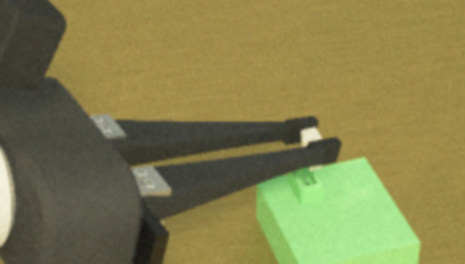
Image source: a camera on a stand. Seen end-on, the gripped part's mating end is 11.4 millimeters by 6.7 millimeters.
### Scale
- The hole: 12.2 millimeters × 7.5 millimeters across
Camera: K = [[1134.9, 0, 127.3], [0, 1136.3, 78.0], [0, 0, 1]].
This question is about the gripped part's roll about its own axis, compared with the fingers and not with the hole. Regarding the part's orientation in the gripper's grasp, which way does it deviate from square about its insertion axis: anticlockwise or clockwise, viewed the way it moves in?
Clockwise
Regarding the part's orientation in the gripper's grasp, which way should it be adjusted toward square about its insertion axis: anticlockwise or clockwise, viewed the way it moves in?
Anticlockwise
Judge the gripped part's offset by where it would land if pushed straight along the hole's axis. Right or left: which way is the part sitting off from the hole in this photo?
right
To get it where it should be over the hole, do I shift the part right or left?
left
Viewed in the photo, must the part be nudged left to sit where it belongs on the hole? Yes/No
Yes
